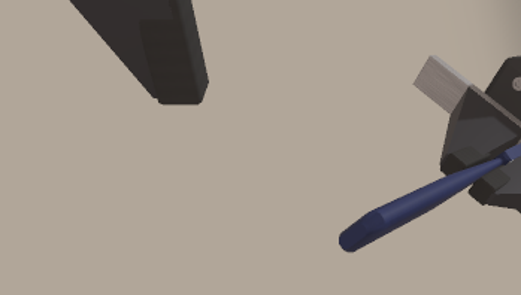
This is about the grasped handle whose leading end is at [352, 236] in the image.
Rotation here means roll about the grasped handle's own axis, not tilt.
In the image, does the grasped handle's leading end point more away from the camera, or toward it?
Toward

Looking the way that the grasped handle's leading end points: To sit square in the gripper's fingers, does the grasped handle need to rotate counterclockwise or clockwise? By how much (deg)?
18° clockwise
